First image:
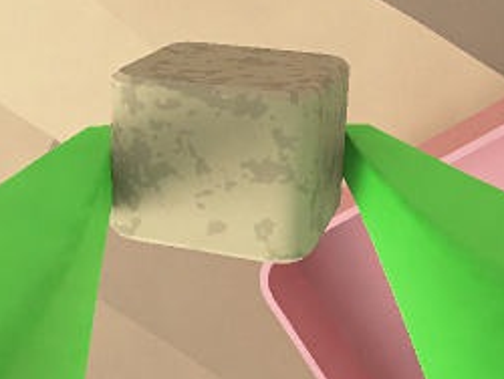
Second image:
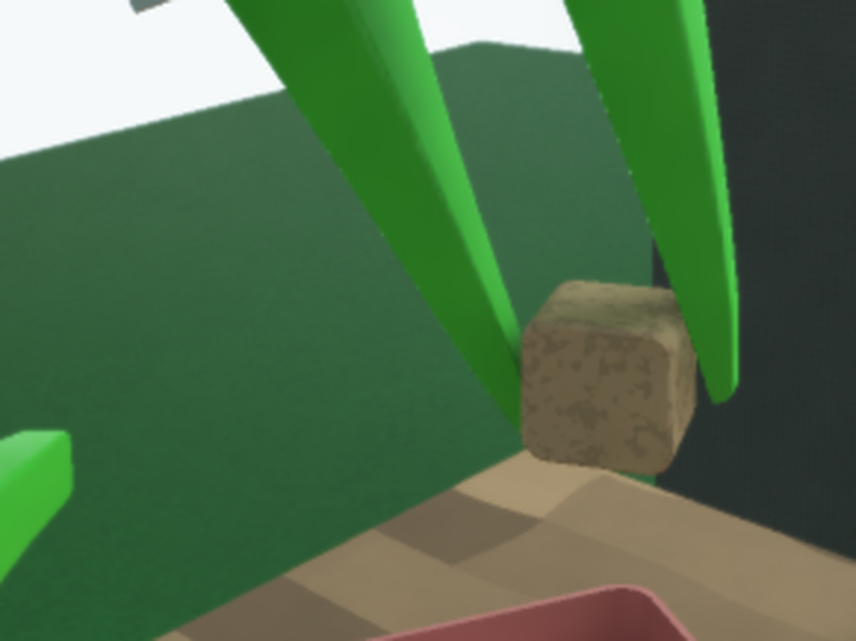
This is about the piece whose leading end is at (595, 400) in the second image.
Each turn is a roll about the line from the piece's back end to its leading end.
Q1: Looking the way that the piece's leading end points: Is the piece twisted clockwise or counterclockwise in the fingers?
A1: counterclockwise
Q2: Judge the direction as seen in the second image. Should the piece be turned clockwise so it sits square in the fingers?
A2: no
